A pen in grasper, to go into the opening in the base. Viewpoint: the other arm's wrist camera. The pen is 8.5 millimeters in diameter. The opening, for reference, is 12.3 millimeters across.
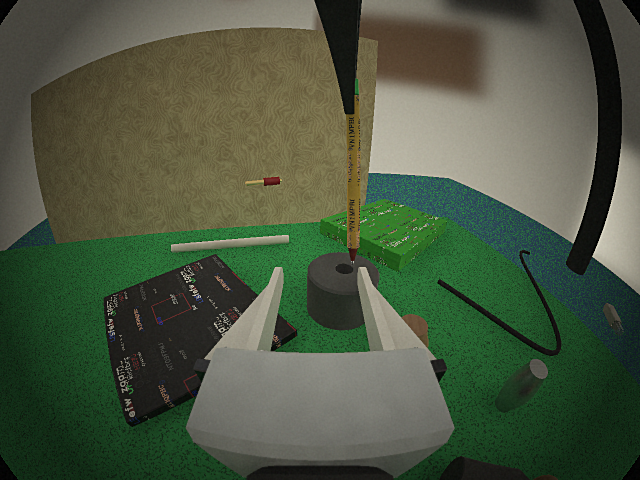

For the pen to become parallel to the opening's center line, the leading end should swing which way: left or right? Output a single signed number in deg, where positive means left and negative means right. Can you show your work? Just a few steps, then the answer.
Leading end at (352, 264)
50 mm back along its center line: (353, 192)
If it were straight, that would be at (361, 195)
The difference has a component of 7.5 px left
At about 1.61 px/mm, that's 7.5 / 1.61 = 4.7 mm
Its back end leans asin(4.7 / 50) = 5° that way, so its leading end points right
Final answer: 5
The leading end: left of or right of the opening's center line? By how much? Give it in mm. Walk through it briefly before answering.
Leading end at (352, 264), opening at (344, 268)
Gap along the axis ≈ 0.2 mm
Pushed straight in, it lands at (352, 265)
Its miss has a component of 7.6 px right
Scale that way ≈ 1.46 px/mm
Offset = 7.6 / 1.46 = 5.2 mm
Final answer: 5.2 mm right
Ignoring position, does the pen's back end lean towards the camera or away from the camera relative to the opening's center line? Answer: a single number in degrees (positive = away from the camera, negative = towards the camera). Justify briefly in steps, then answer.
If it were straight, the pen would be seen about 57° from end-on
It's seen about 66° from end-on
Its back end leans 66 - 57 = 9° away from the camera, so its leading end points towards the camera
Final answer: 9
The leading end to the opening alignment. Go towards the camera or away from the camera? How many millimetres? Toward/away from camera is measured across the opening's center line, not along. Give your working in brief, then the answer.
Leading end at (352, 264), opening at (344, 268)
Gap along the axis ≈ 0.2 mm
Pushed straight in, it lands at (352, 265)
Its miss has a component of 4.3 px away from the camera
Scale that way ≈ 0.8 px/mm
Offset = 4.3 / 0.8 = 5.4 mm
Final answer: 5.4 mm towards
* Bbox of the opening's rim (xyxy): [335, 263, 353, 273]
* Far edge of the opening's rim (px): (345, 263)
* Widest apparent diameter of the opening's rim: 18 px
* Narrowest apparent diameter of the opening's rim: 10 px
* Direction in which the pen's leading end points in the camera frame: [0.02, 0.95, 0.31]
